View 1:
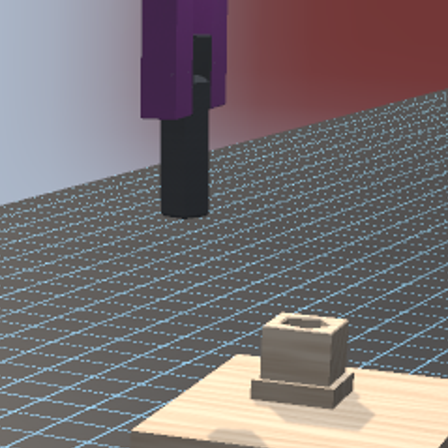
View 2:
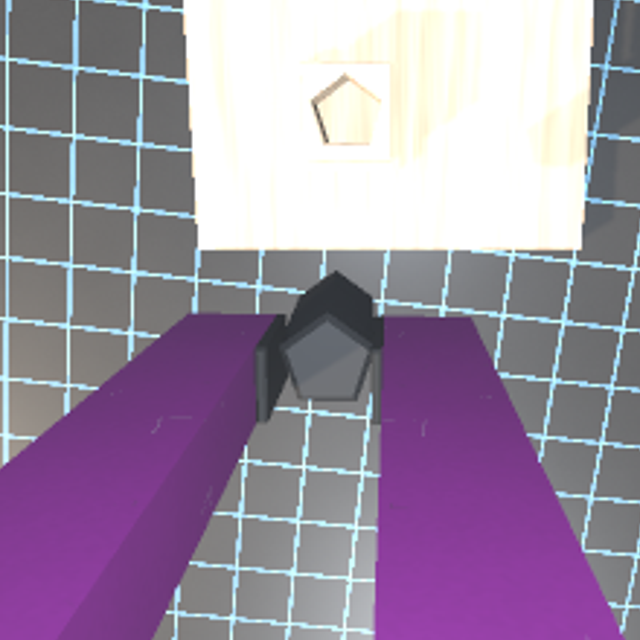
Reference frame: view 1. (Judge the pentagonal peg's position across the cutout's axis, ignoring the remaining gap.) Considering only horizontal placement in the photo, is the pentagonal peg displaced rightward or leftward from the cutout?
It's displaced leftward.
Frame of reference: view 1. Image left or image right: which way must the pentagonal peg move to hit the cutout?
Image right
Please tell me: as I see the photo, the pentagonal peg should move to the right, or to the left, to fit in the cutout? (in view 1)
To the right
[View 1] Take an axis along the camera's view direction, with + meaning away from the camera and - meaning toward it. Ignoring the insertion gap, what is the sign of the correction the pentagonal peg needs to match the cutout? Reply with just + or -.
-
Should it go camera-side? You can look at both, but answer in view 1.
Yes.
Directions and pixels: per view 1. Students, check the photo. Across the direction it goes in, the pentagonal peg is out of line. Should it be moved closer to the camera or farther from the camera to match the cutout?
Closer
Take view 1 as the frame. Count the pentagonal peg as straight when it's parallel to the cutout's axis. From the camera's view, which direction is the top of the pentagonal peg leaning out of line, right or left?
Left
